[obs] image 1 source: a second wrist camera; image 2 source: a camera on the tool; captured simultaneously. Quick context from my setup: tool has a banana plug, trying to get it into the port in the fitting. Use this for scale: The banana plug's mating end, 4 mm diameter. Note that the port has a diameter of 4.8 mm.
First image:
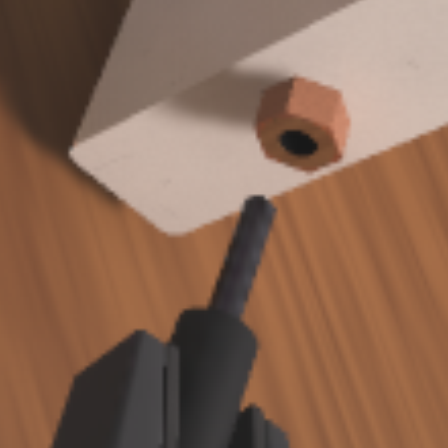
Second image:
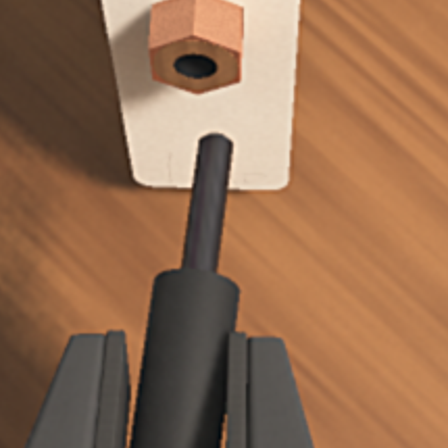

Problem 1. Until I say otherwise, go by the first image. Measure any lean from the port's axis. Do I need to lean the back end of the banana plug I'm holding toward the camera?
No.
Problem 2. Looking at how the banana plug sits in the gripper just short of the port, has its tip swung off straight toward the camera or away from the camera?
Its tip has swung 2° away from the camera.
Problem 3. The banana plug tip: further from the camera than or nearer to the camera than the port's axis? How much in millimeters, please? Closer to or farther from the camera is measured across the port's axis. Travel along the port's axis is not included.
Further, 7.1 mm
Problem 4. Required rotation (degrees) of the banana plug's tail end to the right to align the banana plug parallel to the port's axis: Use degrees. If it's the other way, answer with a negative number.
3
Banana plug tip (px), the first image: (261, 203)
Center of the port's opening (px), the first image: (297, 143)
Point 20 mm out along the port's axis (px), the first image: (260, 293)
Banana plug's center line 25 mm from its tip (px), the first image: (197, 393)
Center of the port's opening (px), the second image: (195, 66)
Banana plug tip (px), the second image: (216, 139)
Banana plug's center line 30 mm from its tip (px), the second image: (182, 393)
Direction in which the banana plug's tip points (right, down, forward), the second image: [0.11, -0.94, 0.33]
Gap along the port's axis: 4.5 mm
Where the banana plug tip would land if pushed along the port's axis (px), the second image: (218, 103)
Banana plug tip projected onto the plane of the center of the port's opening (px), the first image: (269, 172)
